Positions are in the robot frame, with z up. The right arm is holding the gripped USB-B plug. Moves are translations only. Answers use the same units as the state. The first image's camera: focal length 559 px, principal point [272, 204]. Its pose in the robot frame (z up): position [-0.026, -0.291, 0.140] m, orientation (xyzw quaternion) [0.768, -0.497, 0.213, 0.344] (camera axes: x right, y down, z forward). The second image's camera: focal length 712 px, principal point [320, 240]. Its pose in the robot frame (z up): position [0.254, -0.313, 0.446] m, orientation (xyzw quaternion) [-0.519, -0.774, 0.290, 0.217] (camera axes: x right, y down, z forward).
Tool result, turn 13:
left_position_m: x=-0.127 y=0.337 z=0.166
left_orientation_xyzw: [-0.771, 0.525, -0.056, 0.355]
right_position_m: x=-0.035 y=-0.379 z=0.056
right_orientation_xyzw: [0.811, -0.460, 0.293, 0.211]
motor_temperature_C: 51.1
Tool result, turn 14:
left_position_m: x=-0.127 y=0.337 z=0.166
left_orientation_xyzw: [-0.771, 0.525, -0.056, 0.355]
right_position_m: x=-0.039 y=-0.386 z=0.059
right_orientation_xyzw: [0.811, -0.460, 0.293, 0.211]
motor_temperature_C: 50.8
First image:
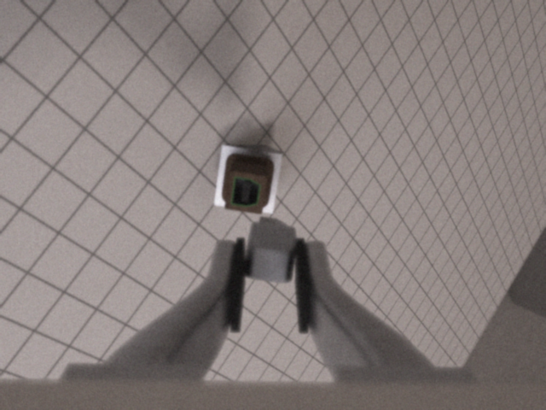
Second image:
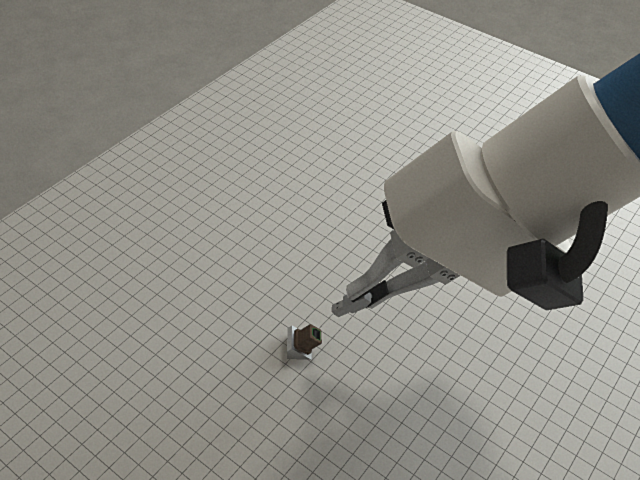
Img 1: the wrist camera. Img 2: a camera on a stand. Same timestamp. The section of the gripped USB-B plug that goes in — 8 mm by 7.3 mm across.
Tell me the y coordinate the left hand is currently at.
0.337
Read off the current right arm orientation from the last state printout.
[0.811, -0.460, 0.293, 0.211]
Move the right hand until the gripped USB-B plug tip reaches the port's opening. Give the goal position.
x=-0.033 y=-0.397 z=0.033
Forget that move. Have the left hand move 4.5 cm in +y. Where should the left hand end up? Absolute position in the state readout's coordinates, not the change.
x=-0.127 y=0.382 z=0.166
